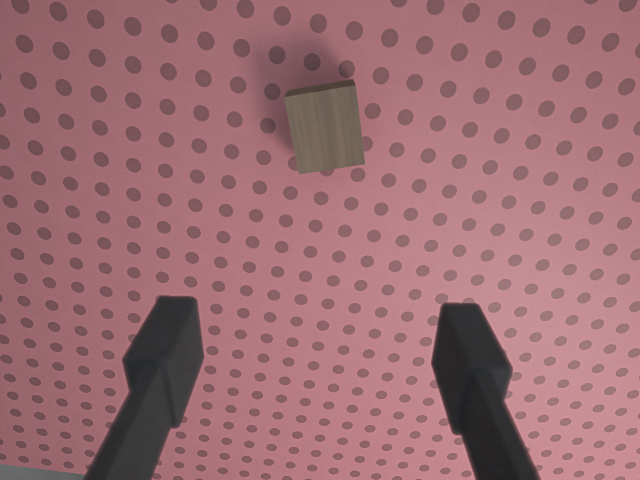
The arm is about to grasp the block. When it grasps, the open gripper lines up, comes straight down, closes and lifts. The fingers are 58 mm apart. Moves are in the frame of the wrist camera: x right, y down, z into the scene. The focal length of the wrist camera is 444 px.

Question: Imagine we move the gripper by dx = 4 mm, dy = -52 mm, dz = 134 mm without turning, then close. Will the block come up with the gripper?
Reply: No.

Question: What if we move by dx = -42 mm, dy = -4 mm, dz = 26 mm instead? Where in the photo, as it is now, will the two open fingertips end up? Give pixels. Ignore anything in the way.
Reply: [88, 299] and [277, 304]

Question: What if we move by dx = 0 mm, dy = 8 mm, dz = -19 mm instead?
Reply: [176, 387] and [459, 394]

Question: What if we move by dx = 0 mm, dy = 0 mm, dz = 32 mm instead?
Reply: [228, 308] and [409, 313]

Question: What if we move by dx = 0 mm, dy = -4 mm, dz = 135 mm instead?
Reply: [266, 272] and [371, 275]
